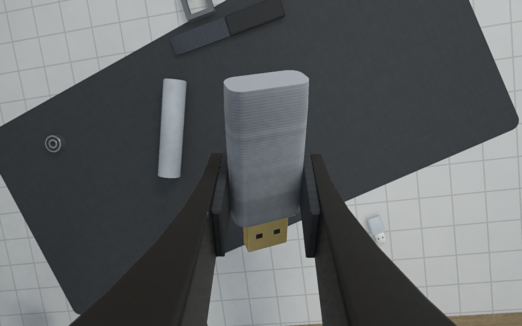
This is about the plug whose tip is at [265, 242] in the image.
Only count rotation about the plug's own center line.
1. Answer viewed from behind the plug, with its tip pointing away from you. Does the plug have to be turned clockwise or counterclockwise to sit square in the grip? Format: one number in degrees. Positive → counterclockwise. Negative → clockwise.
-20.5
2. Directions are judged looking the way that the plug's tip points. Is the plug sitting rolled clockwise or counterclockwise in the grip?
Counterclockwise
